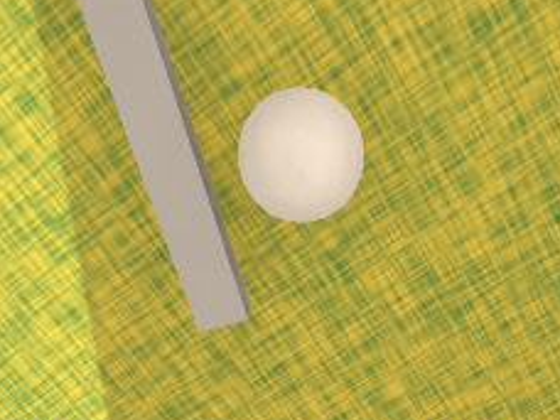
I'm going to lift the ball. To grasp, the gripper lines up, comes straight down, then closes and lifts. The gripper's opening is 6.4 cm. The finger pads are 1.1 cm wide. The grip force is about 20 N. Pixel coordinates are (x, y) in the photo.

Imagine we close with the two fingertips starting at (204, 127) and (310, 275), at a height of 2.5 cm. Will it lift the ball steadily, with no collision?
No
